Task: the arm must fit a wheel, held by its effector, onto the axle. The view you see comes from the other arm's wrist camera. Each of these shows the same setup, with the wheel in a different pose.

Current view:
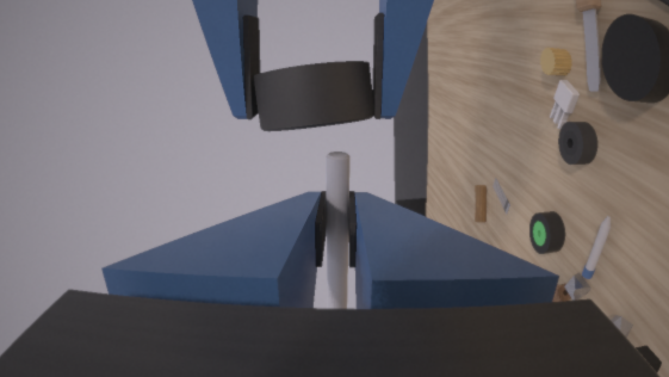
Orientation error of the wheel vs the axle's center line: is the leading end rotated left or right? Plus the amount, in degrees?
right, 6 degrees

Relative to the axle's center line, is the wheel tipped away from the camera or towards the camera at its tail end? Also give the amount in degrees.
away, 7 degrees

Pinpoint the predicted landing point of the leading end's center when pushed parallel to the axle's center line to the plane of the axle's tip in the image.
[318, 154]

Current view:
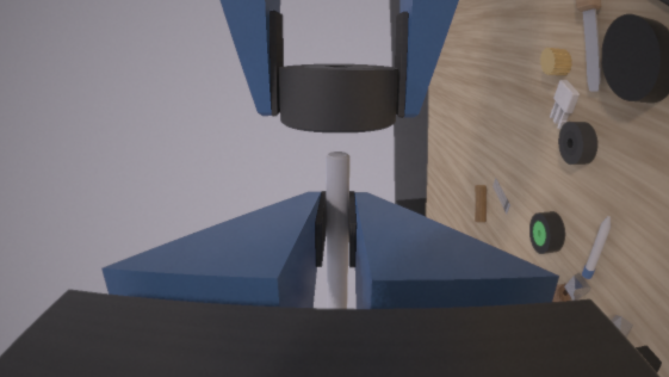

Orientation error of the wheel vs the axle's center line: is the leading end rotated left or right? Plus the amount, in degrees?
0 degrees

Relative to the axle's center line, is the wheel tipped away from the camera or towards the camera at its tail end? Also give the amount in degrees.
0 degrees

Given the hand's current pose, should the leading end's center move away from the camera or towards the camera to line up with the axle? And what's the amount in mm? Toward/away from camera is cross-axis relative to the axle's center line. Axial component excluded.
0.0 mm

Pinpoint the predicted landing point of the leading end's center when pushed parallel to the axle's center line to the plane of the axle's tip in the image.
[337, 154]

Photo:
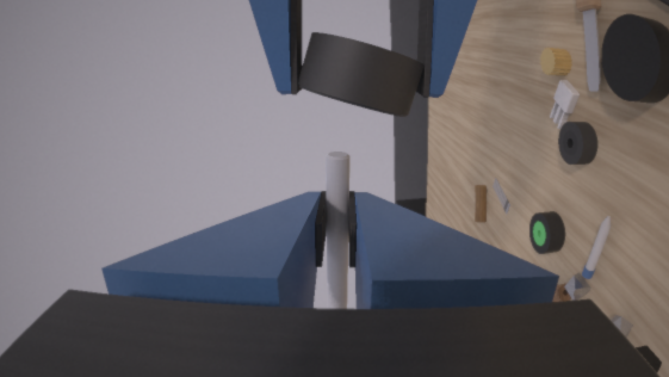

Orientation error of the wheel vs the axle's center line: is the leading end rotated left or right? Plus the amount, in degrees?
left, 15 degrees

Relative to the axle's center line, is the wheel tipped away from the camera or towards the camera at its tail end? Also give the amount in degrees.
away, 4 degrees

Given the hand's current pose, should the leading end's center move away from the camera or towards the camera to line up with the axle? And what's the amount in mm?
towards, 1.7 mm

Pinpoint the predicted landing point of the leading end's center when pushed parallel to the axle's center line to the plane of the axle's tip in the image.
[351, 152]

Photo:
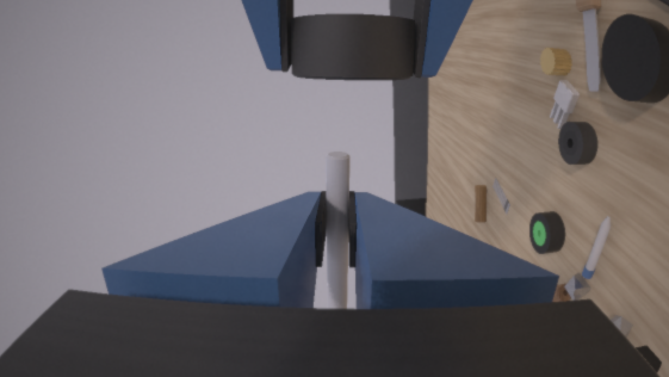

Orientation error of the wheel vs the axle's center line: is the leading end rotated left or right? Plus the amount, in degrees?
0 degrees

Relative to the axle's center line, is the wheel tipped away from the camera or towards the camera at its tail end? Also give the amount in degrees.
0 degrees

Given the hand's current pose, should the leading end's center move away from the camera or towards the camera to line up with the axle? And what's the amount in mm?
away, 2.4 mm

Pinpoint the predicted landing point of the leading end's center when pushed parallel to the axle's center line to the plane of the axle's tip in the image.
[350, 156]

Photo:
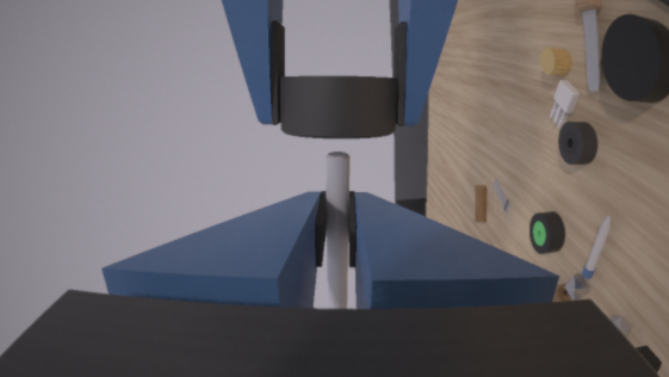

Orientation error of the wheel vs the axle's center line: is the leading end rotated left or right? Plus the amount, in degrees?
0 degrees

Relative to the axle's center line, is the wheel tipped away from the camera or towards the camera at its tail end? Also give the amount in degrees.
away, 5 degrees

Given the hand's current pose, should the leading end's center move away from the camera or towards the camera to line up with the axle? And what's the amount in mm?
away, 0.1 mm

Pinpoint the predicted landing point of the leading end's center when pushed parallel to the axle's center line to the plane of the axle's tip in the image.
[338, 154]

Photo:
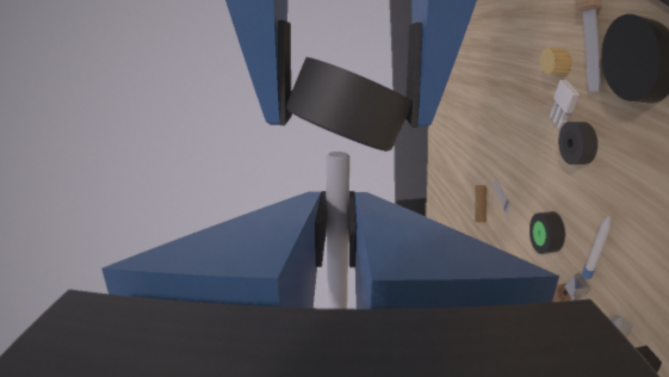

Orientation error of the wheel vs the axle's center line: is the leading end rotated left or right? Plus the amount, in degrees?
left, 22 degrees

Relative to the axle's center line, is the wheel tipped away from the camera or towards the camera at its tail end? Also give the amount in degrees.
away, 7 degrees

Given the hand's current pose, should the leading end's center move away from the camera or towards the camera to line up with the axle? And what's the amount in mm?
away, 0.2 mm

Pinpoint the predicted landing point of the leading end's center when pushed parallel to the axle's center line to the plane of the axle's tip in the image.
[337, 154]

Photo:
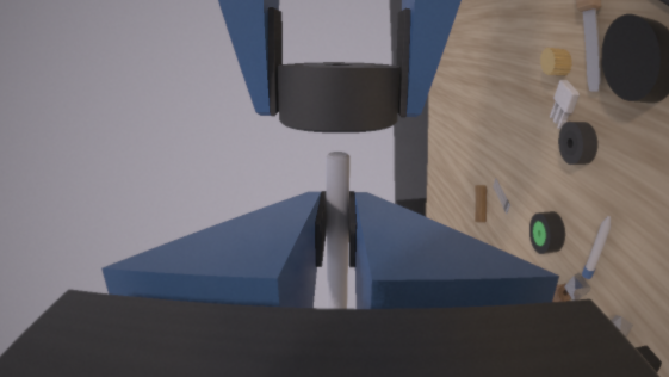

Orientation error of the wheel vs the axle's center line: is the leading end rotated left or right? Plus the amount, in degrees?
0 degrees

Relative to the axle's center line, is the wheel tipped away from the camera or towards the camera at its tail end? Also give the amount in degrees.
0 degrees

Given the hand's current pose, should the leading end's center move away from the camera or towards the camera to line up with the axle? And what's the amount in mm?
away, 2.8 mm

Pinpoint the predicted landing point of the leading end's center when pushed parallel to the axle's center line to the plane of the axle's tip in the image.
[338, 156]

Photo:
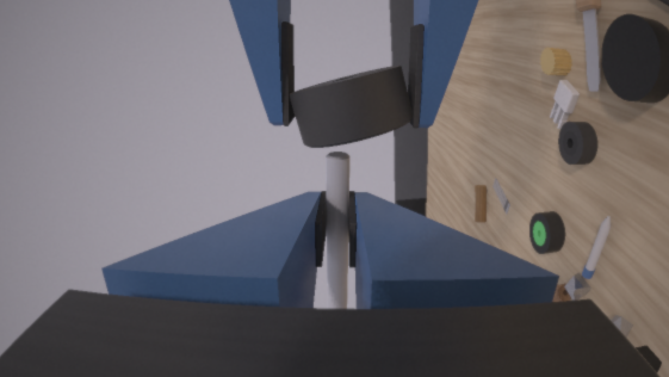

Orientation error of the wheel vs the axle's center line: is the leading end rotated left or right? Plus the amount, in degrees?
right, 15 degrees

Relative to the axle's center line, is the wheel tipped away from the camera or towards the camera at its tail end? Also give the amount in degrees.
away, 3 degrees

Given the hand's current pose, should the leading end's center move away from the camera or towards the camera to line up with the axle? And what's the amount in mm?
towards, 1.4 mm

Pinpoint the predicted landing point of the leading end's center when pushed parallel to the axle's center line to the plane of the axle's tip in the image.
[357, 153]
